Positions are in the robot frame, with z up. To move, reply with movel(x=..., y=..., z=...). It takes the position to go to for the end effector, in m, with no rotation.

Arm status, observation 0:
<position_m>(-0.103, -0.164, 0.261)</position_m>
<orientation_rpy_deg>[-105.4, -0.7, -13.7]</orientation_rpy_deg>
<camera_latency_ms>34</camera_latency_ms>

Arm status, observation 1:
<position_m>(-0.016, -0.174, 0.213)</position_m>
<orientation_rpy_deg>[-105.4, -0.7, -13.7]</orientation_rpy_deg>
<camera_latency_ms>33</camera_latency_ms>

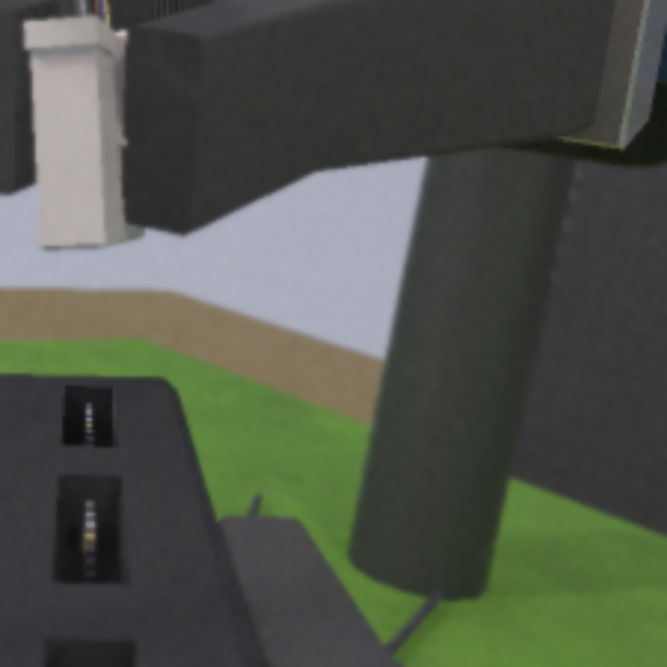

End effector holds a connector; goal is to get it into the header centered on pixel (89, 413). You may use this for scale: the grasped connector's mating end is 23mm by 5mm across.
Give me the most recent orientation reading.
[-105.4, -0.7, -13.7]

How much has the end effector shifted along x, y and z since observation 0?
(0.087, -0.010, -0.048)

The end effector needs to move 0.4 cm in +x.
movel(x=-0.012, y=-0.174, z=0.213)
